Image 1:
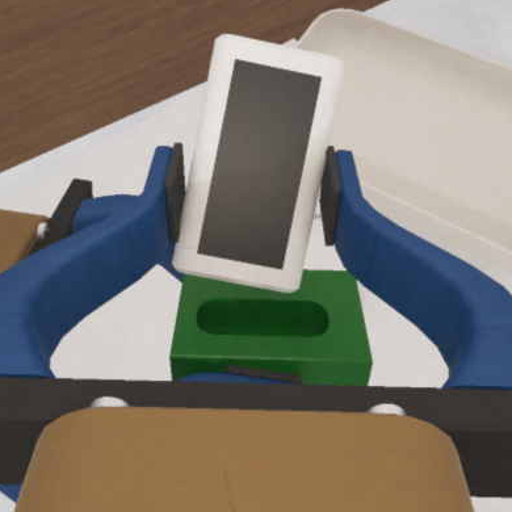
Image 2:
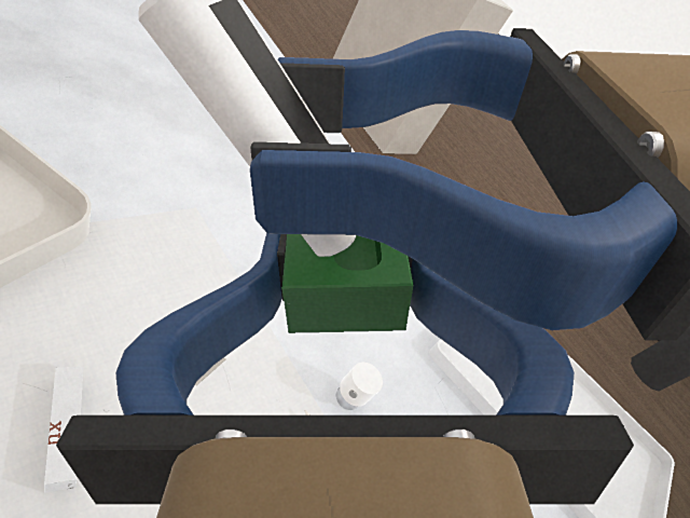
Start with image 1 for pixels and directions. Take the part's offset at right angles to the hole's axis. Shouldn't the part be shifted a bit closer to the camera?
Yes
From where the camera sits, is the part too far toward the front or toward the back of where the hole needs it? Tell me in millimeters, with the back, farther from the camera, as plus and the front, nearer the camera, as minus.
+4 mm
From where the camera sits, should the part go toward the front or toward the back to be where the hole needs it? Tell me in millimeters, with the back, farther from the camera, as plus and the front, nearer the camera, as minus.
-4 mm
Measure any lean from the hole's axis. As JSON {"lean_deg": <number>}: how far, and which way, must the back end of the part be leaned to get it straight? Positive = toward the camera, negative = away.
{"lean_deg": 31}
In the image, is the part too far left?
Yes
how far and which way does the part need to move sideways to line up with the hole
6 mm right
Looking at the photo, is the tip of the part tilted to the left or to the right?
To the left.
